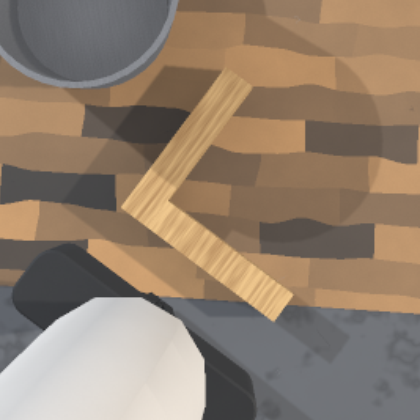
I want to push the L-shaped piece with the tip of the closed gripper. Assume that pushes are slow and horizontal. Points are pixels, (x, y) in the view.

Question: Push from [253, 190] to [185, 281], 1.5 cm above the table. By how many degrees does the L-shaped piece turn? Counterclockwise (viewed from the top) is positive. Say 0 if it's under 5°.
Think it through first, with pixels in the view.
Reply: In the view, it goes mostly down.
The center of mass is at [202, 200].
The push's line passes right of the center of mass.
Pushing down, right of the center of mass, turns it clockwise.
Answer: -15
